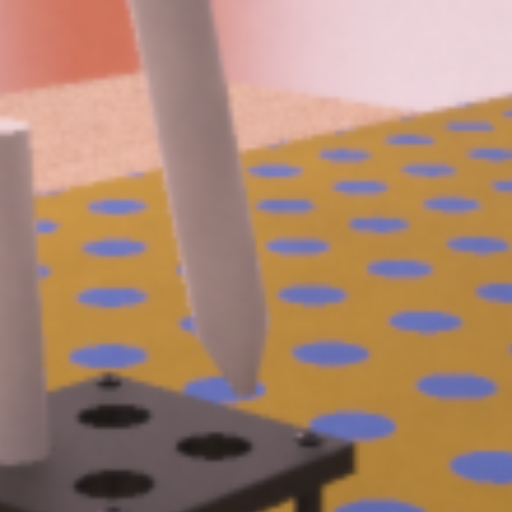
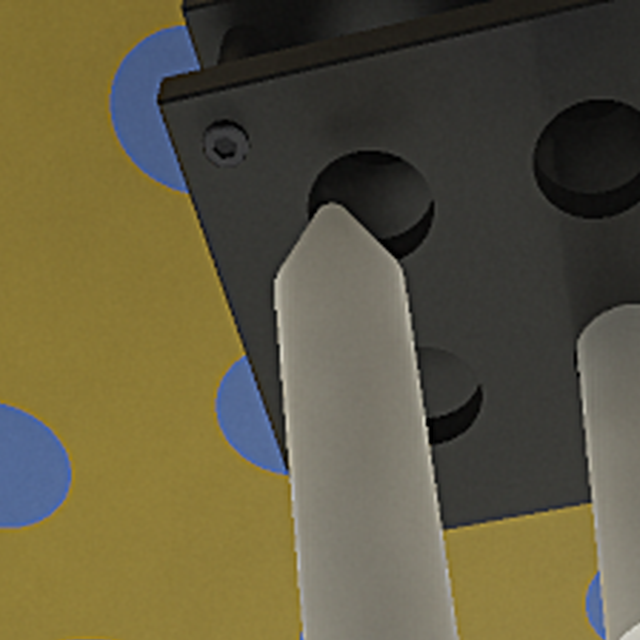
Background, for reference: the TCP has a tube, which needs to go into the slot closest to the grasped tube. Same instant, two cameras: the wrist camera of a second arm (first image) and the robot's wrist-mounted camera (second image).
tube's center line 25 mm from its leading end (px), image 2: (351,391)
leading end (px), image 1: (245,394)
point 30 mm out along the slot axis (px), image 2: (361,369)
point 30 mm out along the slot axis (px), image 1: (211,262)
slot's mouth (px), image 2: (370,209)
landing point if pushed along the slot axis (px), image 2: (335,172)
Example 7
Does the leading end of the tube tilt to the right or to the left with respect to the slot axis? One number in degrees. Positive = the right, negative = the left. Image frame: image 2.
-7
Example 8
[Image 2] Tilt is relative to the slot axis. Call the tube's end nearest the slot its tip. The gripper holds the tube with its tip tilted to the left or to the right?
The tip is tilted to the left.
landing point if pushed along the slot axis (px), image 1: (245,449)
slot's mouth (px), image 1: (214,446)
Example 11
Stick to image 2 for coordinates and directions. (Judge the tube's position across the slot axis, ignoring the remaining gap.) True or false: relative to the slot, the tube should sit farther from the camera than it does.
True
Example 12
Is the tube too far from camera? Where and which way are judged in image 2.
No
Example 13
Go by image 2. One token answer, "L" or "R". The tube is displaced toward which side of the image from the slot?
L
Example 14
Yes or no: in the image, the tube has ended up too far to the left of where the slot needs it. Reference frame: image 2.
Yes
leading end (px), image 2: (331,216)
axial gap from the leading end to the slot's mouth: 9.2 mm
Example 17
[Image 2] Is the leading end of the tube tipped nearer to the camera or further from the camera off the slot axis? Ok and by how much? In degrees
9° nearer
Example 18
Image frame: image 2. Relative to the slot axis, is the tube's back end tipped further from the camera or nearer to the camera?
further
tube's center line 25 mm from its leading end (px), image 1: (215,237)
